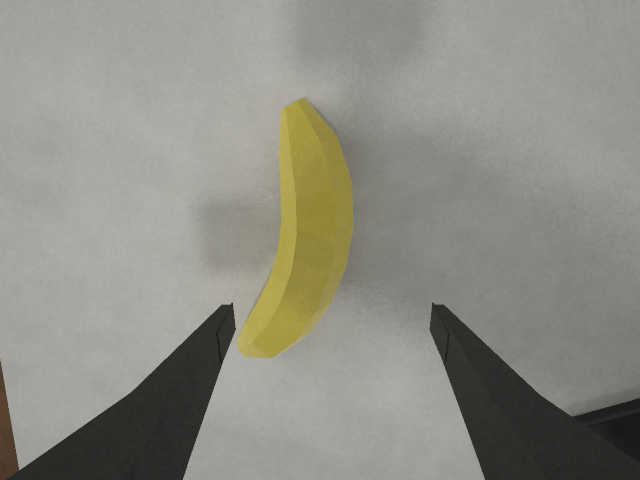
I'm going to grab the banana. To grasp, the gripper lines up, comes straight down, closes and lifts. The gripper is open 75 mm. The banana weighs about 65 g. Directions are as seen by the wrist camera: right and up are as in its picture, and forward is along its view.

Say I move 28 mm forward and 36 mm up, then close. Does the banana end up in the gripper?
Yes

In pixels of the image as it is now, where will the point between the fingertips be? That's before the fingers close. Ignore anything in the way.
[330, 225]

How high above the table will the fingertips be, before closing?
10 mm

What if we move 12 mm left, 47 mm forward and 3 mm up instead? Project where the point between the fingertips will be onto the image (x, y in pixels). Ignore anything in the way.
[305, 290]

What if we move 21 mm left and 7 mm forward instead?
[278, 312]

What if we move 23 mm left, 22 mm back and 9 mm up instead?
[263, 302]

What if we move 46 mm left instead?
[211, 316]

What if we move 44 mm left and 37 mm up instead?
[215, 220]

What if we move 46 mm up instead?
[331, 194]

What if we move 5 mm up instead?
[331, 303]
